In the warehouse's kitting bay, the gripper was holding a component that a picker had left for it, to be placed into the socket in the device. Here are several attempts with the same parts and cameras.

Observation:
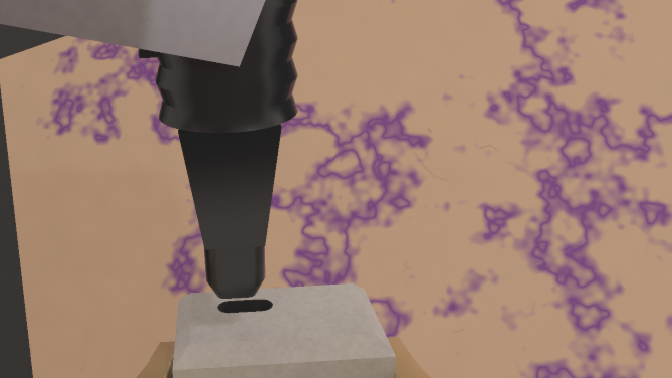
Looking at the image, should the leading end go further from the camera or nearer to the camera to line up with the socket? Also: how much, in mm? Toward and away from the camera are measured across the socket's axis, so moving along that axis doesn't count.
Further, 6.1 mm
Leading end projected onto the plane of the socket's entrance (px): [238, 328]

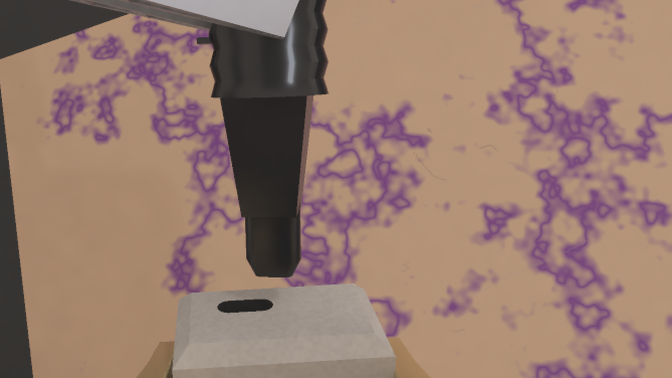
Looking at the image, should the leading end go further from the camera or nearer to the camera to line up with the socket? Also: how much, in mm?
Nearer, 0.5 mm
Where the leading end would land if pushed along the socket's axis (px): [274, 303]

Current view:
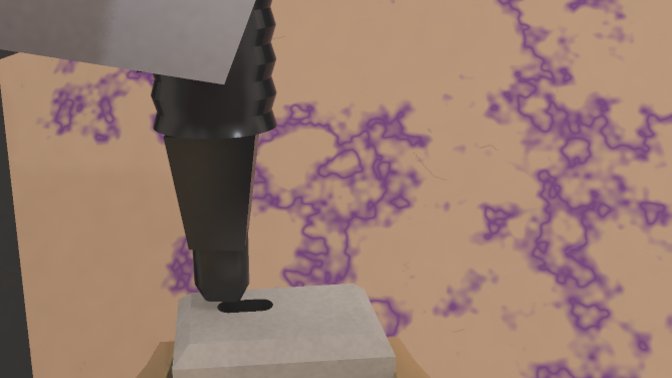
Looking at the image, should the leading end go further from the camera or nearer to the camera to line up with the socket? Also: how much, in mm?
Further, 0.5 mm
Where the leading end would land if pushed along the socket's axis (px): [223, 308]

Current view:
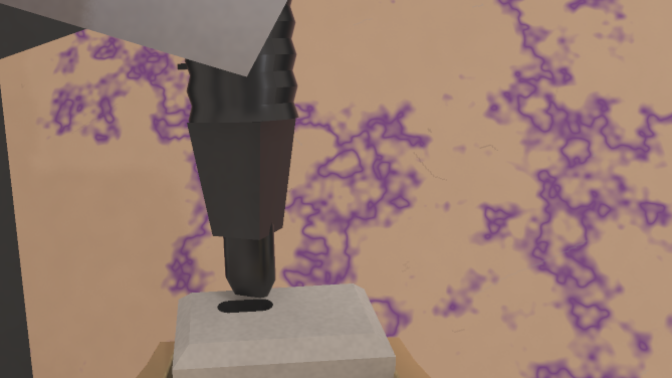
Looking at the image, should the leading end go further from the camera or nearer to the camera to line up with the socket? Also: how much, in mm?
Nearer, 1.2 mm
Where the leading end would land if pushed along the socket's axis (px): [251, 301]

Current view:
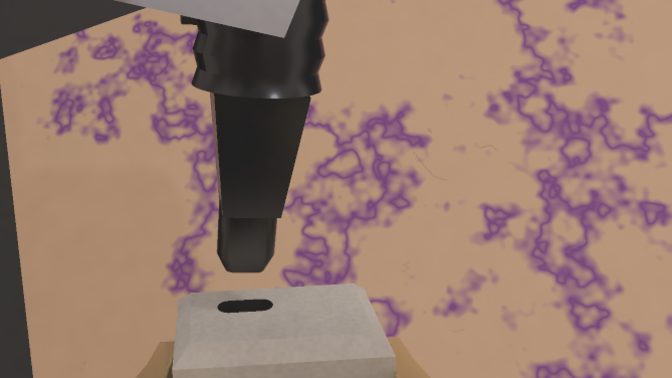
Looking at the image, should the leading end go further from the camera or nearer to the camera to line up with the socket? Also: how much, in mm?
Further, 2.8 mm
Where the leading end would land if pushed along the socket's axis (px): [246, 316]

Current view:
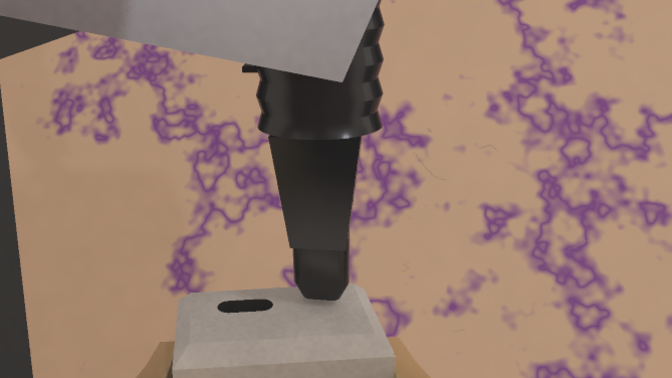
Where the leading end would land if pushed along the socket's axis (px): [321, 302]

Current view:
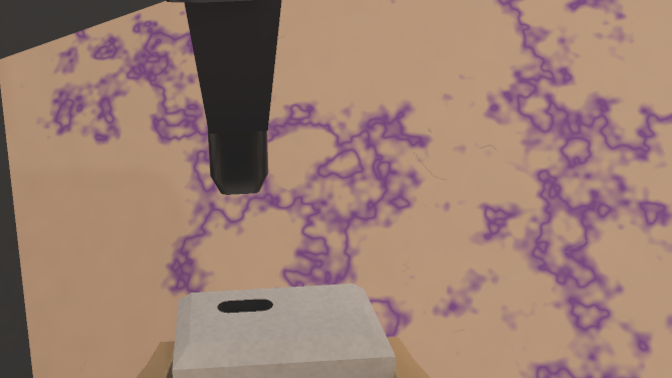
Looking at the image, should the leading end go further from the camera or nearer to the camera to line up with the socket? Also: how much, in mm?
0.0 mm
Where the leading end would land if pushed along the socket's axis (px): [245, 305]

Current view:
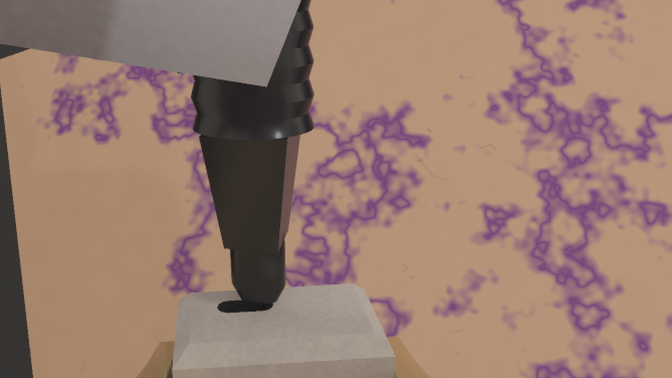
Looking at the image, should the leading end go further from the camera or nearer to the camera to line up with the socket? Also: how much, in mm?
0.0 mm
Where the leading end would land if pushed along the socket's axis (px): [259, 305]
